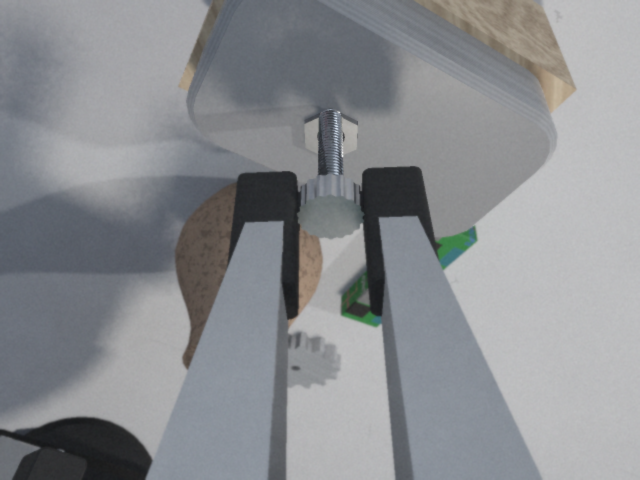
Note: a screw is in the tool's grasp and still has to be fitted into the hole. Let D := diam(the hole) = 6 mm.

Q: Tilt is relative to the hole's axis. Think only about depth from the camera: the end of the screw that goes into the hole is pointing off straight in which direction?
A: Toward the camera
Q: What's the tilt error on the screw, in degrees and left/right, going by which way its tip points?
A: 2.9° left
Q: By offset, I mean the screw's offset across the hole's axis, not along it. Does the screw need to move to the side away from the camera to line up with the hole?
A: Yes
